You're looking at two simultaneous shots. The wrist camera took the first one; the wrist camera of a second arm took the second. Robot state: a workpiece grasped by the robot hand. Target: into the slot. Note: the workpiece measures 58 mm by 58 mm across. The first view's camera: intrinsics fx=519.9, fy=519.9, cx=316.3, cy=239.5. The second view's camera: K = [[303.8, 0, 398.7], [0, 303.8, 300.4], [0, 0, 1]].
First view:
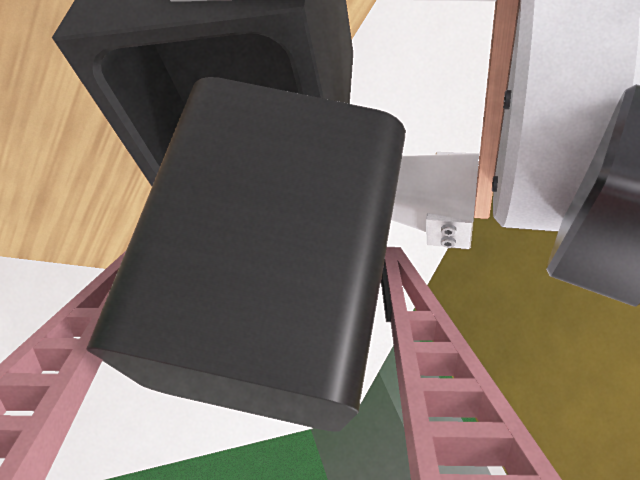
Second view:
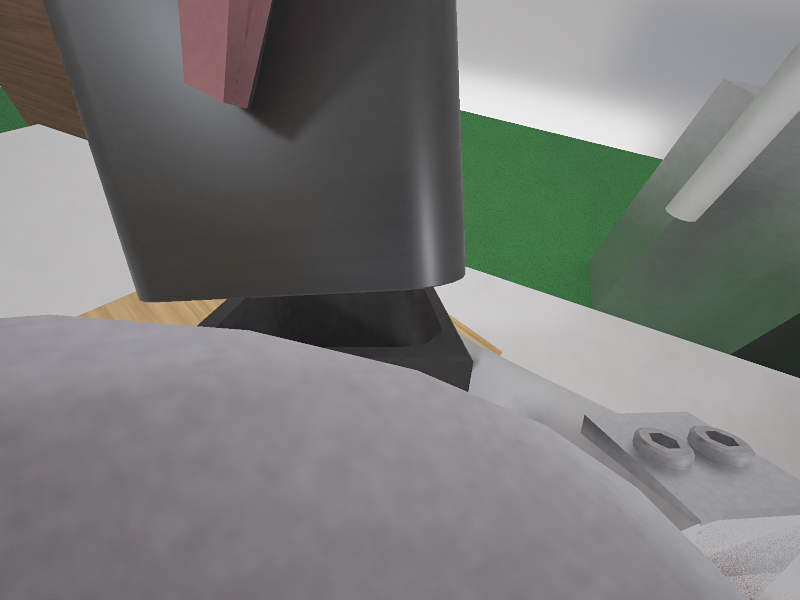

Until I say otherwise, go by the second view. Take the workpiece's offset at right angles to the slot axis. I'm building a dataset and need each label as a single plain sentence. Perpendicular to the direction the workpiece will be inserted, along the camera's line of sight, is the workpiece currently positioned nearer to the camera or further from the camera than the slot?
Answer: It is positioned nearer to the camera.
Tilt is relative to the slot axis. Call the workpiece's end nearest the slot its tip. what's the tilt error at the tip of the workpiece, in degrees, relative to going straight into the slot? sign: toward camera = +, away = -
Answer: +9.4°
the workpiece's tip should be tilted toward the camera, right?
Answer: no
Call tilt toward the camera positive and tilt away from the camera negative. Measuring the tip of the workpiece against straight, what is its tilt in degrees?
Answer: +9.4°
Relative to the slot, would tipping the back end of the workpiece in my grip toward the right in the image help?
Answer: Yes
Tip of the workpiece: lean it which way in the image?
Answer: Left
